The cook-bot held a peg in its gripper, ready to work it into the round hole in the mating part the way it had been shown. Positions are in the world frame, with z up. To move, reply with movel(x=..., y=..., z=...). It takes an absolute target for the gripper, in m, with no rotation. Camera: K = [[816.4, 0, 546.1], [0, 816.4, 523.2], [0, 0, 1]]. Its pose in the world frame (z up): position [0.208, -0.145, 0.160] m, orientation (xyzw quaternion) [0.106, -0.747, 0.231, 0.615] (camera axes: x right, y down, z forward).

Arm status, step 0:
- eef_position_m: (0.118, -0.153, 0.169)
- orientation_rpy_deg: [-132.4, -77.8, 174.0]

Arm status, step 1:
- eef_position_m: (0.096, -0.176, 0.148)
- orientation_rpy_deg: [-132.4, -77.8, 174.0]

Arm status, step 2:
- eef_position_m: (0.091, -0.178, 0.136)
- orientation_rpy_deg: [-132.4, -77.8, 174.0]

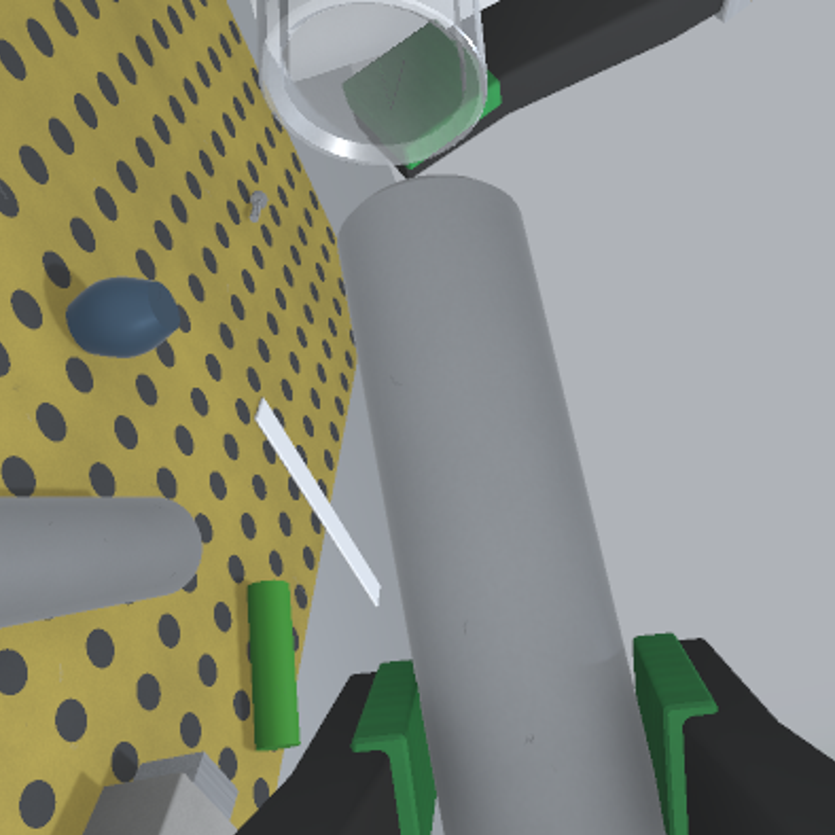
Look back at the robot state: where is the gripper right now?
(0.091, -0.178, 0.136)
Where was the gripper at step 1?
(0.096, -0.176, 0.148)
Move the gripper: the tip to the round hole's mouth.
movel(x=0.099, y=-0.203, z=0.131)
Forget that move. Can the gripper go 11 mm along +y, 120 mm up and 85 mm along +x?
movel(x=0.176, y=-0.167, z=0.256)
